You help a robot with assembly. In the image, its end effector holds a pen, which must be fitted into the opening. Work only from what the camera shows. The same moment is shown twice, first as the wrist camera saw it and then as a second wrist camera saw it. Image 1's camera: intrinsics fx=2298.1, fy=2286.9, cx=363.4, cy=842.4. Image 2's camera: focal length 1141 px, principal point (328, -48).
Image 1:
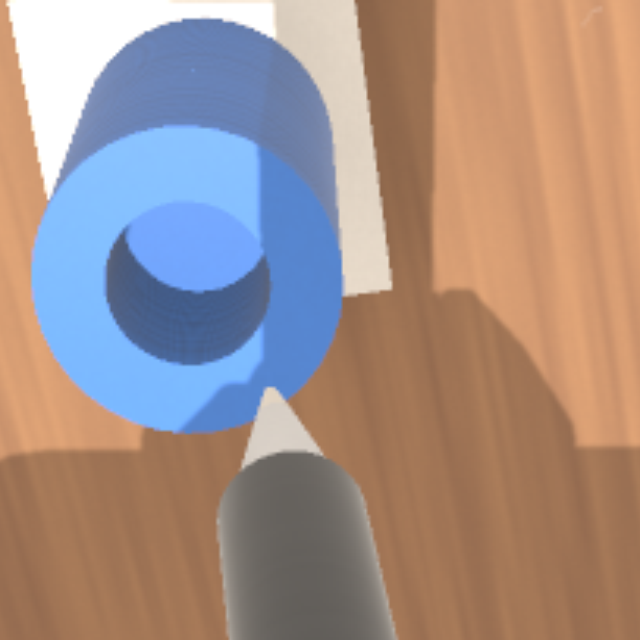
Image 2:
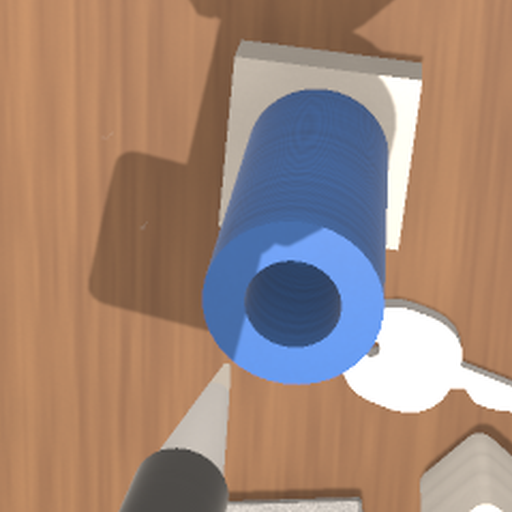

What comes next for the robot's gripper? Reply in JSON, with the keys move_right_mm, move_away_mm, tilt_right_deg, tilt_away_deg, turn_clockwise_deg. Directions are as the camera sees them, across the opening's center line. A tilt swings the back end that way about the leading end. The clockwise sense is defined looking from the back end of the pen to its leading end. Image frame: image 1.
{"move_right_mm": -7.5, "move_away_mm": -1.8, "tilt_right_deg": -4, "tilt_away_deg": -2, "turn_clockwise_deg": 0}
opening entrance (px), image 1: (187, 284)
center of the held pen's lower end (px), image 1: (270, 392)
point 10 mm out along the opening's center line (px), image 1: (183, 318)
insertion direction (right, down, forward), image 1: [-0.03, -0.49, 0.87]
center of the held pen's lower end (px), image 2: (226, 367)
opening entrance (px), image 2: (292, 304)
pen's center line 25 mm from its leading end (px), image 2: (179, 496)
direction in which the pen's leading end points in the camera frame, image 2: [0.12, -0.19, 0.97]
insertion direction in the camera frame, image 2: [0.06, -0.26, 0.96]
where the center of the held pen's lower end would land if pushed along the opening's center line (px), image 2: (248, 277)
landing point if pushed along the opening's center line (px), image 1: (272, 313)
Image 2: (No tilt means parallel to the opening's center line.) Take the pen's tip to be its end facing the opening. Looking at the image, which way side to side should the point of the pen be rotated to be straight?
Left
